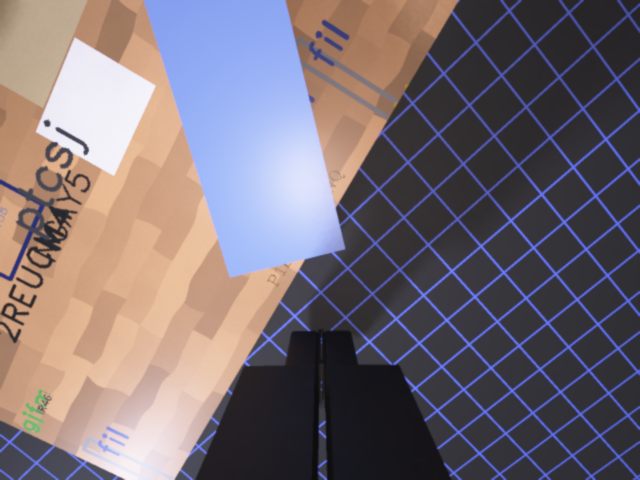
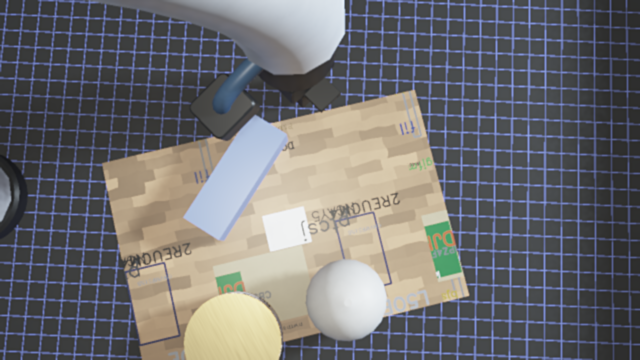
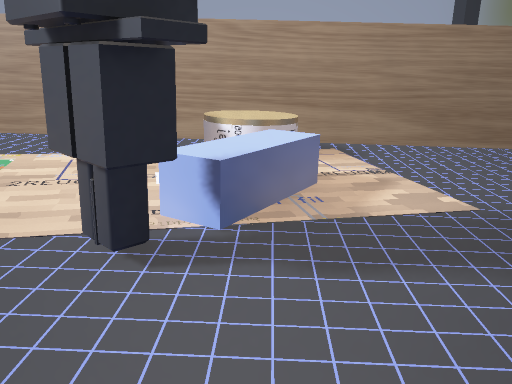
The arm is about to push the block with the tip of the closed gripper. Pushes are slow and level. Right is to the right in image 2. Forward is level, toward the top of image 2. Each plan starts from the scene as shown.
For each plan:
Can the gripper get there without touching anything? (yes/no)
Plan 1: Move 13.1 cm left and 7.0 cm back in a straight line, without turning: no
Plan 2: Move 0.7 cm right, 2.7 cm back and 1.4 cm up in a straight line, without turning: yes
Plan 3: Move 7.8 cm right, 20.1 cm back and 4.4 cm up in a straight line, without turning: no
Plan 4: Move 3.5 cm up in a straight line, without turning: yes
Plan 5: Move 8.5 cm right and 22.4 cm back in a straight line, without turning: no
